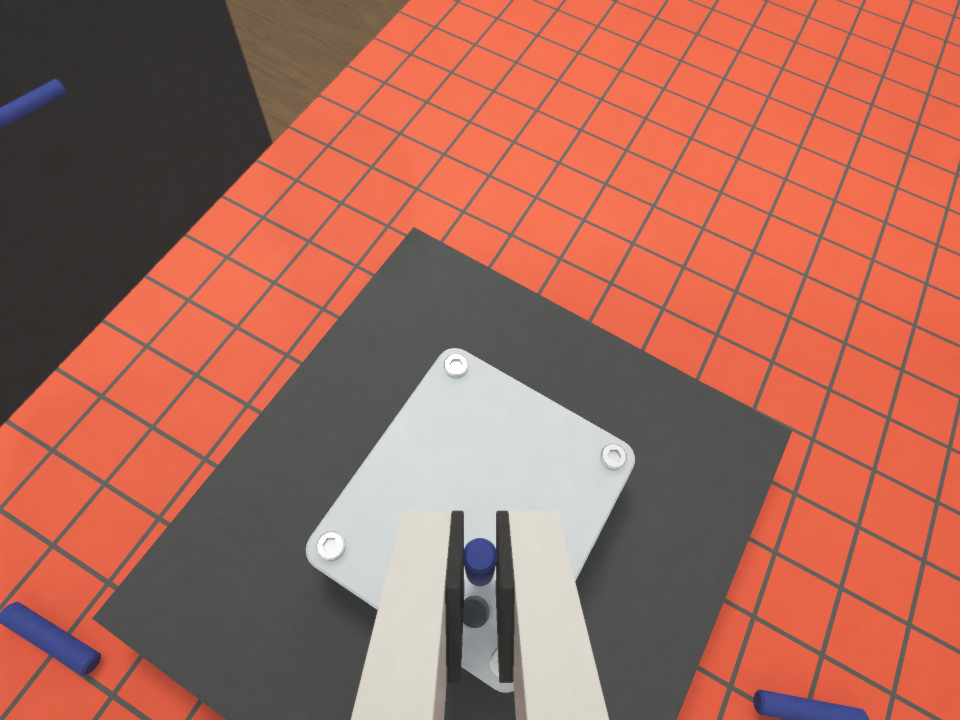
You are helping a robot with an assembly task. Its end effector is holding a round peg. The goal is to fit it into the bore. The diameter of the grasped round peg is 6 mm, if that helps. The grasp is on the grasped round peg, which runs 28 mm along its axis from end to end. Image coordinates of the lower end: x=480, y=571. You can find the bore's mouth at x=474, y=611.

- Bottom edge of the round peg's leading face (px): x=480, y=583
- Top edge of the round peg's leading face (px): x=480, y=560
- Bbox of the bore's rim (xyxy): [459, 595, 489, 628]
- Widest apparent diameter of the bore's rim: 33 px
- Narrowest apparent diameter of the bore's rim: 30 px
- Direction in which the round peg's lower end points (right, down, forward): [0.00, 0.41, 0.91]

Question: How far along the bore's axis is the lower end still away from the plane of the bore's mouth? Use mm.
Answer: Unclear when looking along the axis: probably 2 to 18 mm. A look from the side would help.
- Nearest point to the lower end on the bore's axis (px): x=476, y=609
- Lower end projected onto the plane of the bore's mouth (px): x=478, y=575
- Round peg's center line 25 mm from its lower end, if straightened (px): x=487, y=554

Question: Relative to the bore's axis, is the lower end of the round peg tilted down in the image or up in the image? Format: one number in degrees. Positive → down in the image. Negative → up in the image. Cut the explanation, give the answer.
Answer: -1

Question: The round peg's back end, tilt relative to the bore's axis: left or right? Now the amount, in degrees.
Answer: Left, 3°

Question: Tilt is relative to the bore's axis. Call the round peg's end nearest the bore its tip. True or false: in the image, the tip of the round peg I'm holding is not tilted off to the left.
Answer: True

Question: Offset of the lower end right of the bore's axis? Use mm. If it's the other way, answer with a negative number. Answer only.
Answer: 0.8

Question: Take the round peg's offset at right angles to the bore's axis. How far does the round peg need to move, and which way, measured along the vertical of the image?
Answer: 7.4 mm toward the bottom

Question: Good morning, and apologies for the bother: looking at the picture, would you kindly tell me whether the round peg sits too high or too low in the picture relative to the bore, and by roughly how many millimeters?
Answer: Too high, by 7.4 mm
